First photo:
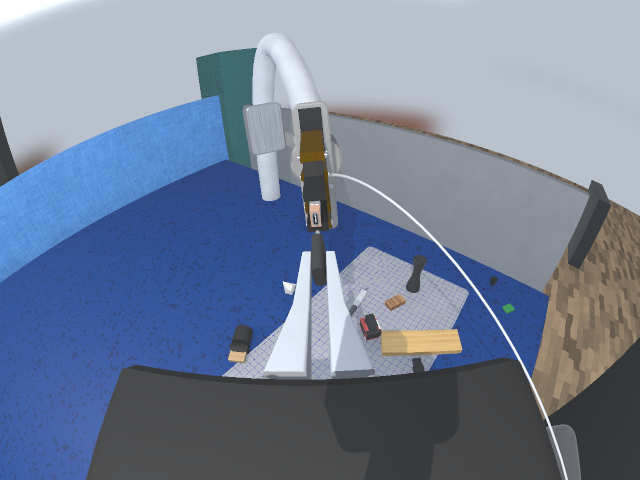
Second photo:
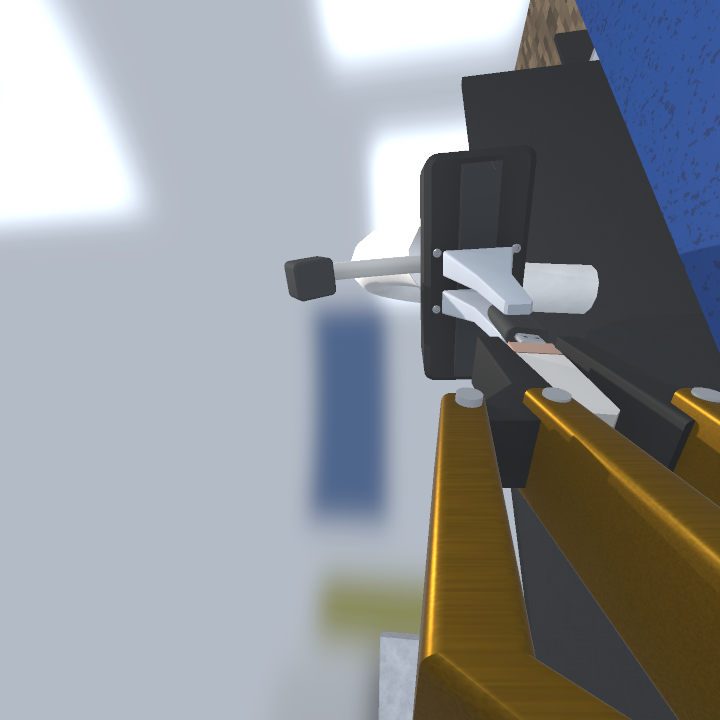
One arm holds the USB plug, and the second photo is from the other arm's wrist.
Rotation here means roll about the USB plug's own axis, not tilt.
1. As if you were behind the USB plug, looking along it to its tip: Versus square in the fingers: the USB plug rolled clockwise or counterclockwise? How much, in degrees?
9 deg counterclockwise
